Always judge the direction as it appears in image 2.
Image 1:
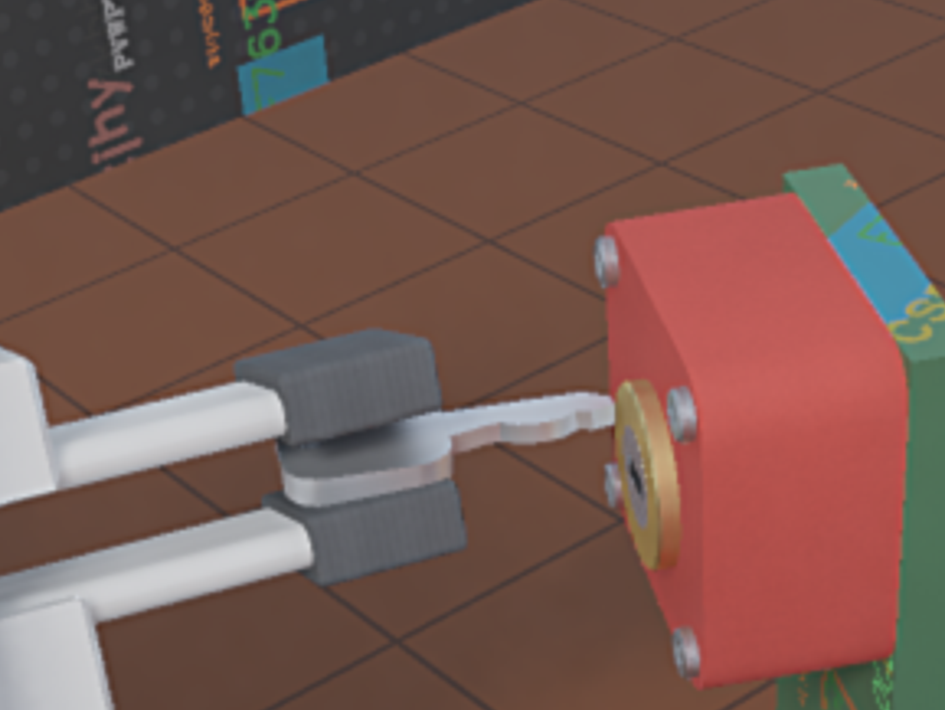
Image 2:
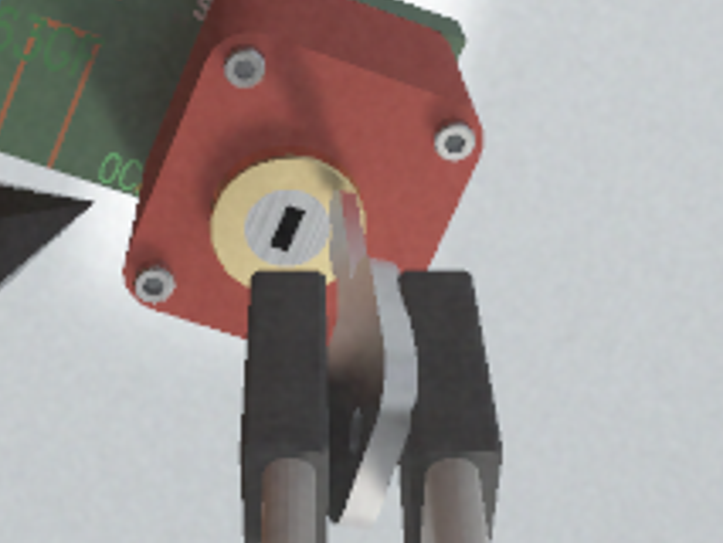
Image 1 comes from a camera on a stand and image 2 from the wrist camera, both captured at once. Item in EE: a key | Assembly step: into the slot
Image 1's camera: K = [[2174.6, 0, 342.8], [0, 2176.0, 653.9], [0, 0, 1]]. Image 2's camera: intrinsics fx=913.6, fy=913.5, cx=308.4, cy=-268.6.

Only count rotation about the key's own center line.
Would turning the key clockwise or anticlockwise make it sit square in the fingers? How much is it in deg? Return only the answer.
anticlockwise, 17.1°

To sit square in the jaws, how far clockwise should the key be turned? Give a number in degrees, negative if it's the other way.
-17.1
